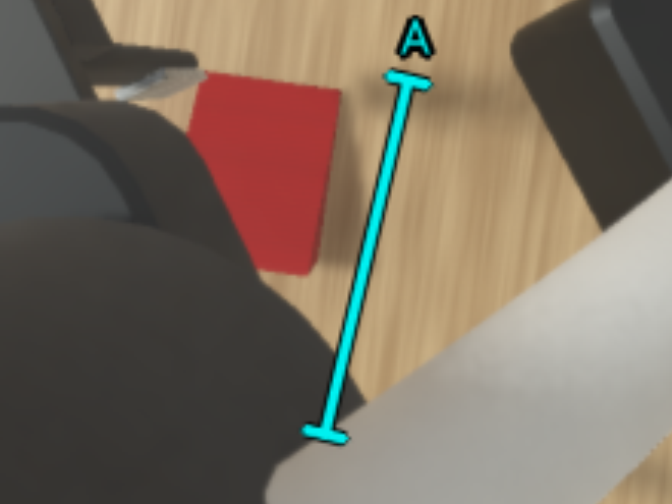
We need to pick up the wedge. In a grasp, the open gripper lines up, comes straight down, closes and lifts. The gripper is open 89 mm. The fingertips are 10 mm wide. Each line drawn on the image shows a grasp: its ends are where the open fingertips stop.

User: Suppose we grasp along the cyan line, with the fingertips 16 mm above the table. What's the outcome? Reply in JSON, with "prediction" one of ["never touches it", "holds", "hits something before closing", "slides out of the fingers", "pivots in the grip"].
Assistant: {"prediction": "never touches it"}
